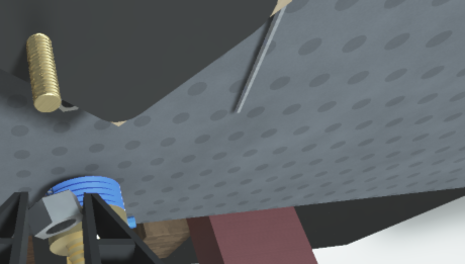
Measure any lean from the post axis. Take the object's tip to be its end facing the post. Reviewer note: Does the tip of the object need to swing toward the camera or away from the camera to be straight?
The tip needs to swing 7° away from the camera.

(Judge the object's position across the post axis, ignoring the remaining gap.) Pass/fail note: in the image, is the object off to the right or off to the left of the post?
Off to the left

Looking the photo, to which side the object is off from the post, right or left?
Left

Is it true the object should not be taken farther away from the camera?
Yes

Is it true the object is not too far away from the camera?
No

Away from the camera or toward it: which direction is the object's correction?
Toward the camera.

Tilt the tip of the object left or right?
Right

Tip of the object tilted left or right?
Left

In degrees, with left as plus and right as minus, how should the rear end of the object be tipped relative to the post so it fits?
+15°
